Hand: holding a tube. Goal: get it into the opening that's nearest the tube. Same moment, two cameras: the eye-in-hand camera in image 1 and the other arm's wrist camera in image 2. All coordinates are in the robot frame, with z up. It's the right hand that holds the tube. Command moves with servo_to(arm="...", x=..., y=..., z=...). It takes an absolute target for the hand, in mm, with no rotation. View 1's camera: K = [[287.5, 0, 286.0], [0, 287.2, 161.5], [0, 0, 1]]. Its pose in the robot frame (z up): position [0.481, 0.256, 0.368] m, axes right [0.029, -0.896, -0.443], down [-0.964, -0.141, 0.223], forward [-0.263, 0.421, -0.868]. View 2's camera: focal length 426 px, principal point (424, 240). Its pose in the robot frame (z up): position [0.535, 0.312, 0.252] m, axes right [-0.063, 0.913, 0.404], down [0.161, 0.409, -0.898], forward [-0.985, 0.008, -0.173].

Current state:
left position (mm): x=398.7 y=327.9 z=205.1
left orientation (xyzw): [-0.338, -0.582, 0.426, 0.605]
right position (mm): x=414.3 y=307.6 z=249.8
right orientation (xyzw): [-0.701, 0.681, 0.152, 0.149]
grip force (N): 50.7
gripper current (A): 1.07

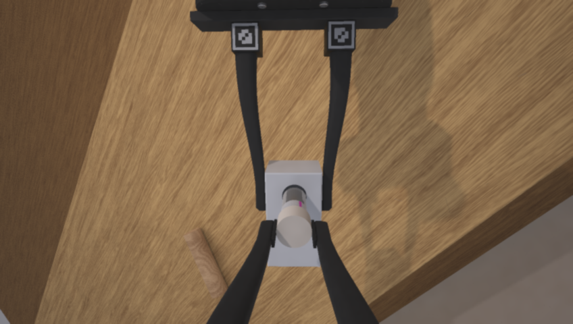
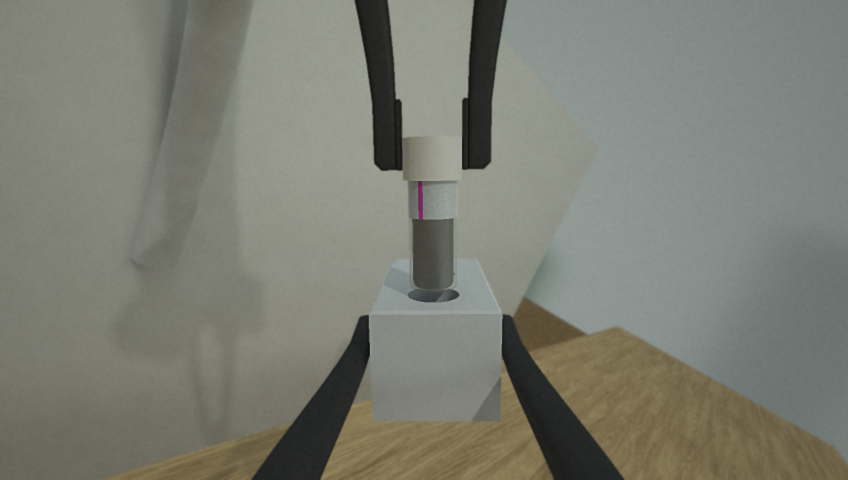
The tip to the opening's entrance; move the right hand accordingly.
servo_to(arm="right", x=414.3, y=308.5, z=247.8)
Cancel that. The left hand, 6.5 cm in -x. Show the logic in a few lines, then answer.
Now at x=398.7 y=327.9 z=205.1
Move by x=-65.0 y=0.0 z=0.0
x: 398.7 - 65.0 = 333.7
y: 327.9 + 0.0 = 327.9
z: 205.1 + 0.0 = 205.1
Answer: servo_to(arm="left", x=333.7, y=327.9, z=205.1)
